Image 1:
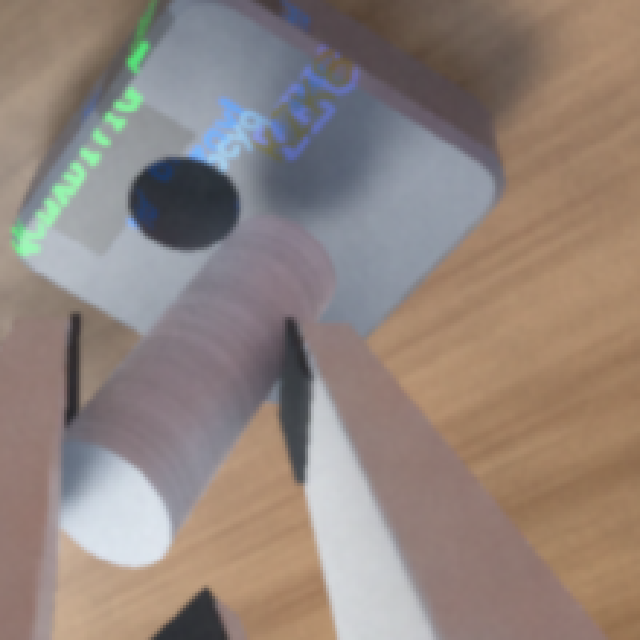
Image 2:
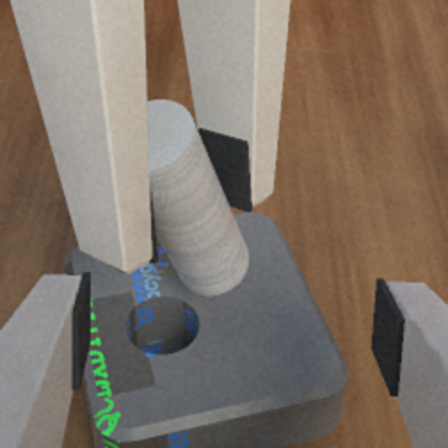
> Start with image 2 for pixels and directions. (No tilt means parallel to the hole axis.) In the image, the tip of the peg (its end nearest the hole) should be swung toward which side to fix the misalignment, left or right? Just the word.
left
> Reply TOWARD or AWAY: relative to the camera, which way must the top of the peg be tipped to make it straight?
AWAY
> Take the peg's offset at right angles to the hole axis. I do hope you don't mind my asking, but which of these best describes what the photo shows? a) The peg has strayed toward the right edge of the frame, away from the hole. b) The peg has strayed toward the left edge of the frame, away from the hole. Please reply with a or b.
a
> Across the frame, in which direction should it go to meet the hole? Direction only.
left
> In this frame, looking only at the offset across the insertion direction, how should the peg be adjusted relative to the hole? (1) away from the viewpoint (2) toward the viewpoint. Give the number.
2
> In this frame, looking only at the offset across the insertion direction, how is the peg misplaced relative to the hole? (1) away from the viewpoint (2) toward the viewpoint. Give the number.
1
